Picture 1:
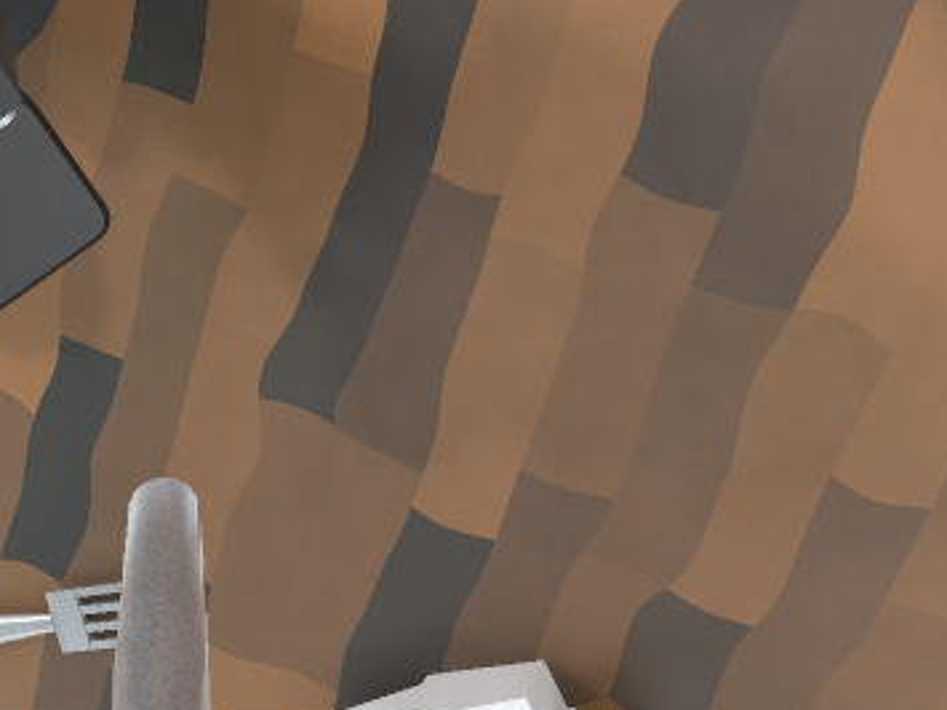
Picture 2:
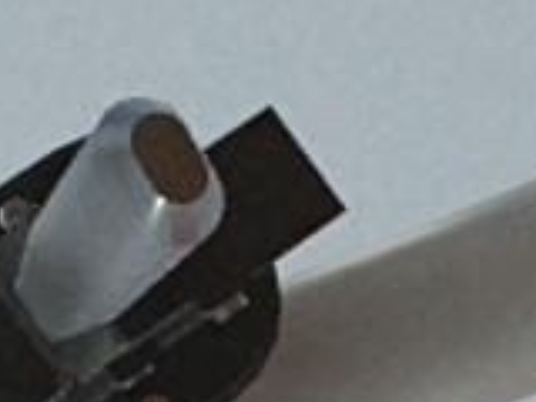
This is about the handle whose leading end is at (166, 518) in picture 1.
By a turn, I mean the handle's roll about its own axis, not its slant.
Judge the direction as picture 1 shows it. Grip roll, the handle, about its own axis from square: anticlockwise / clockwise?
anticlockwise
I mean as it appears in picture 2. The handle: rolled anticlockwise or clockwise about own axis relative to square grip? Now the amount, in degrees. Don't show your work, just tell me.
clockwise, 6 deg
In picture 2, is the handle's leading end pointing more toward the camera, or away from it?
toward
